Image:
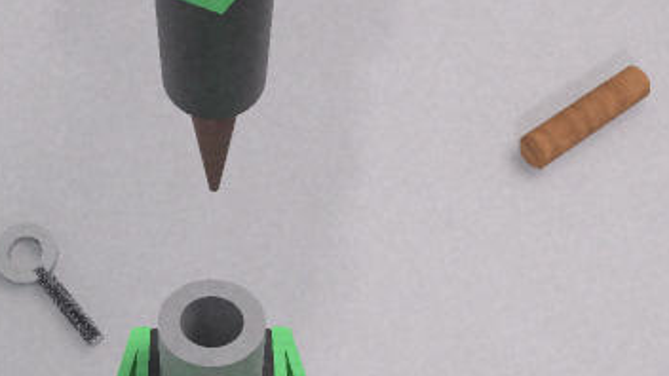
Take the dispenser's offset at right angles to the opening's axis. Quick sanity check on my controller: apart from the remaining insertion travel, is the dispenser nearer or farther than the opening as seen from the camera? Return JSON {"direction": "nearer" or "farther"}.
{"direction": "farther"}
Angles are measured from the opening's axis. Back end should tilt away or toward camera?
away
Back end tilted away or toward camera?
toward
